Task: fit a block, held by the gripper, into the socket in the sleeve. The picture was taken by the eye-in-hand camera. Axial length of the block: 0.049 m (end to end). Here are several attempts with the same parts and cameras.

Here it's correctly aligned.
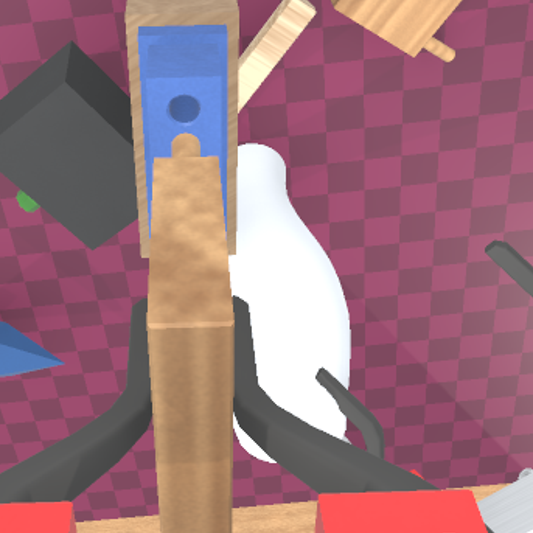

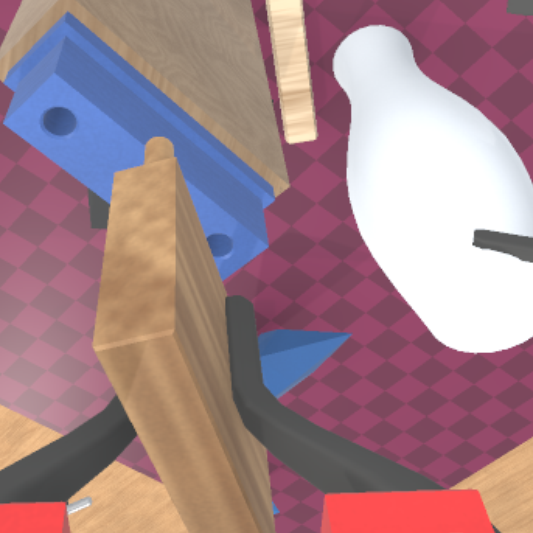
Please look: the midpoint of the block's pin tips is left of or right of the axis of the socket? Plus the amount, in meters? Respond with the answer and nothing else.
0.009 m right

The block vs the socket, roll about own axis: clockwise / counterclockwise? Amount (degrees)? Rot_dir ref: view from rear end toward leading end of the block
28° clockwise

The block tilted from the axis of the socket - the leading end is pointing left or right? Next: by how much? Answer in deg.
0°
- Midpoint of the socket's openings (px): [143, 188]
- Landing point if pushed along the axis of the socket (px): [191, 224]
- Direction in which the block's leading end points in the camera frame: [-0.01, -0.52, 0.86]

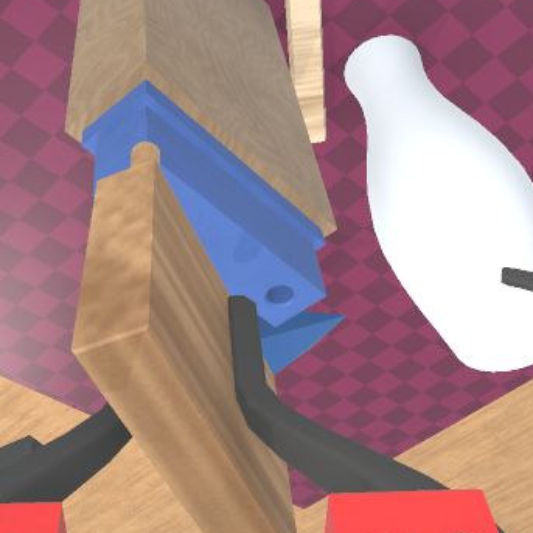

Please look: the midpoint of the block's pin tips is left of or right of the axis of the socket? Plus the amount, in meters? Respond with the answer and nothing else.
0.005 m left

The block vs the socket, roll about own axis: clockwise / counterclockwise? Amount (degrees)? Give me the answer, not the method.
19° clockwise

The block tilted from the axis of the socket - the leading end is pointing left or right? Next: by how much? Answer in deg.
2° right
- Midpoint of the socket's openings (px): [217, 249]
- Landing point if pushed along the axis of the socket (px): [190, 224]
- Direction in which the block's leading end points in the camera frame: [-0.02, -0.49, 0.87]

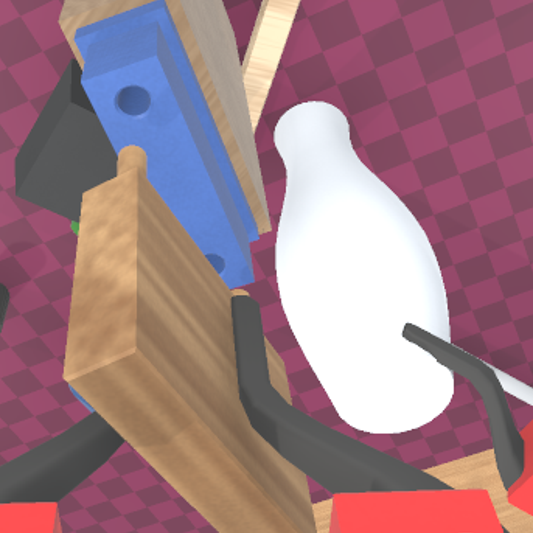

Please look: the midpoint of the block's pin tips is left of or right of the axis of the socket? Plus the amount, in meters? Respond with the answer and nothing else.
0.002 m right

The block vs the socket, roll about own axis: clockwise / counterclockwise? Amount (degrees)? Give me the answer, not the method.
9° counterclockwise

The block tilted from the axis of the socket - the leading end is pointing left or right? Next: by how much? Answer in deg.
1° left
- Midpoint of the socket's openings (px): [174, 190]
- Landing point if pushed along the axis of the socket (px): [187, 219]
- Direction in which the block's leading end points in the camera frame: [-0.05, -0.53, 0.84]

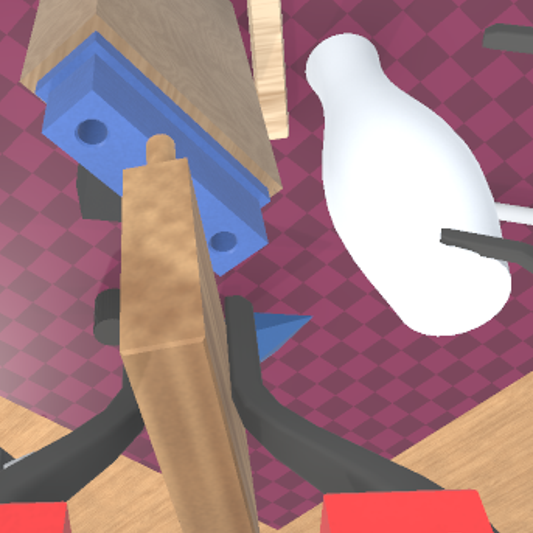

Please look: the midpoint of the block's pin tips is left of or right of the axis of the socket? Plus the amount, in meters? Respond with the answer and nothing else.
0.003 m right

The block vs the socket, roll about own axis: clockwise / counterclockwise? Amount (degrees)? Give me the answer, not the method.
31° clockwise

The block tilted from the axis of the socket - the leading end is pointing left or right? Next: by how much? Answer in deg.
0°
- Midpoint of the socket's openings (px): [161, 191]
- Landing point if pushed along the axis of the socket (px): [177, 178]
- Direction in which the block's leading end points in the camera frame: [-0.06, -0.54, 0.84]

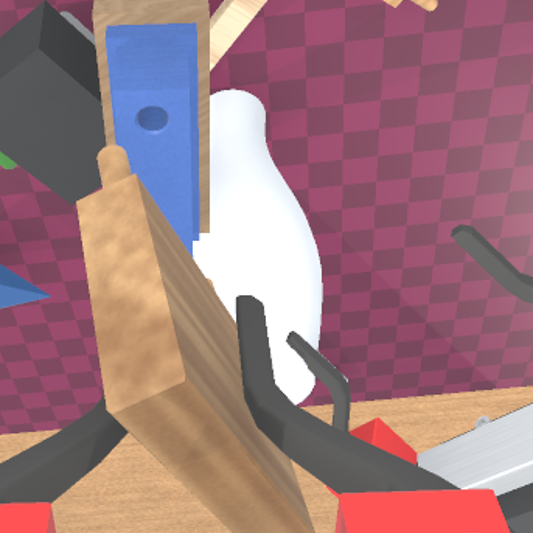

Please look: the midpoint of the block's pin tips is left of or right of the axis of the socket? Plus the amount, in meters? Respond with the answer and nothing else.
0.000 m

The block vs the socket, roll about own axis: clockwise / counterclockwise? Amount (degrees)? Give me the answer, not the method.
22° counterclockwise

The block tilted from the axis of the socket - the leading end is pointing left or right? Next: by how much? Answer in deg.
11° left
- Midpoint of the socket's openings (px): [157, 197]
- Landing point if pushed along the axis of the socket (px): [159, 177]
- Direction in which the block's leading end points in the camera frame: [-0.21, -0.59, 0.77]

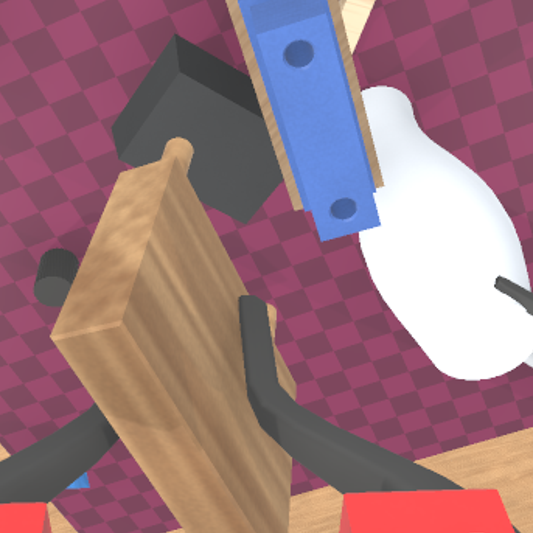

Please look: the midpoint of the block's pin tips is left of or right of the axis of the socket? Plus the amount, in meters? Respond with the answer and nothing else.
0.023 m left

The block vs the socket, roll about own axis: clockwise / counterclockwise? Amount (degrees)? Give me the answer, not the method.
6° counterclockwise

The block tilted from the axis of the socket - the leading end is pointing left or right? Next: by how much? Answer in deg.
10° right
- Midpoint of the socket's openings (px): [323, 137]
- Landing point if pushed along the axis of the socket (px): [218, 165]
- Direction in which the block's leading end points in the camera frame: [0.16, -0.50, 0.85]
